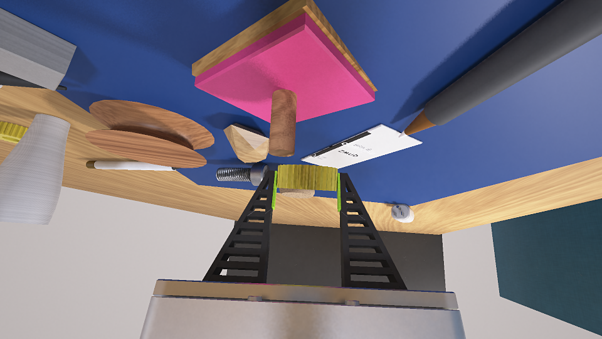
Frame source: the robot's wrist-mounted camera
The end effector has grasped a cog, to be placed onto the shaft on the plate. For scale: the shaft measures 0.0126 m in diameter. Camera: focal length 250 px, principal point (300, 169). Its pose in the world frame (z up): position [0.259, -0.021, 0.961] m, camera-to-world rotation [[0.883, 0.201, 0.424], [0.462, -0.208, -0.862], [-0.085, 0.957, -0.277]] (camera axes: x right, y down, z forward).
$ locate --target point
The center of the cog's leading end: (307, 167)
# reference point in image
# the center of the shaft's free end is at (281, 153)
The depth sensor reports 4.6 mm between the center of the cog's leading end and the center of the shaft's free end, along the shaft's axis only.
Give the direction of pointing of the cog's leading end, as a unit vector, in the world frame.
[-0.12, 0.17, -0.98]

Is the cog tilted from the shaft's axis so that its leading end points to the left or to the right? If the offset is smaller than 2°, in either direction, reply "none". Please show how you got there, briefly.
Leading end at (307, 167)
10 mm back along its center line: (306, 186)
If it were straight, that would be at (307, 186)
The difference has a component of 0.3 px to the left
At about 1.95 px/mm, that's 0.3 / 1.95 = 0.2 mm
Its tail end leans asin(0.2 / 10) = 1° that way, so its leading end points to the right
=> none

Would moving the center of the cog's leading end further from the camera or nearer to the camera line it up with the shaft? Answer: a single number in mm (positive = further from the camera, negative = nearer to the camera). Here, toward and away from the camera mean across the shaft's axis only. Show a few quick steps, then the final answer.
Leading end at (307, 167), shaft at (281, 153)
Gap along the axis ≈ 4.6 mm
Pushed straight on, it lands at (308, 159)
Its miss has a component of 4.6 px further from the camera
Scale that way ≈ 0.53 px/mm
Offset = 4.6 / 0.53 = 8.7 mm
=> -8.7

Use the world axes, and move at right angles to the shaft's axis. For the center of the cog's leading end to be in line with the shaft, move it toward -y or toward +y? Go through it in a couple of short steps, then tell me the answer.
Move to the right ≈ -13.4 mm, along [0.90, 0.43, -0.05]
Move further from the camera ≈ -8.6 mm, along [0.43, -0.90, -0.06]
y: -13.4 × 0.43 + -8.6 × -0.9 = 2.0 mm
=> +y

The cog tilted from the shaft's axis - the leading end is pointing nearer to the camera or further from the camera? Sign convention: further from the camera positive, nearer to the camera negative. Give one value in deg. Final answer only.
-8

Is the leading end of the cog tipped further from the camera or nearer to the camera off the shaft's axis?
Nearer

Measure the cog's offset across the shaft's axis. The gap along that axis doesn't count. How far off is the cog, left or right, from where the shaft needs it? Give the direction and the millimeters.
13.4 mm right

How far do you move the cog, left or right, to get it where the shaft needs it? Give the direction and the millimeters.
13.4 mm left

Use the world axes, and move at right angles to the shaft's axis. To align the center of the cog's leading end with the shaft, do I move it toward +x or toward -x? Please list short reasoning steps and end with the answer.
Move to the right ≈ -13.4 mm, along [0.90, 0.43, -0.05]
Move further from the camera ≈ -8.6 mm, along [0.43, -0.90, -0.06]
x: -13.4 × 0.9 + -8.6 × 0.43 = -15.8 mm
=> -x

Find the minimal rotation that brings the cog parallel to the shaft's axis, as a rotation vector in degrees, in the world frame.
[-8, -3, 0]
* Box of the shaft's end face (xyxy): [268, 149, 294, 156]
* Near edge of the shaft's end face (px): (280, 149)
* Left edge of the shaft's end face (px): (268, 152)
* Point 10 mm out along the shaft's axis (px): (280, 173)
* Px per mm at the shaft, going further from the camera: 0.6
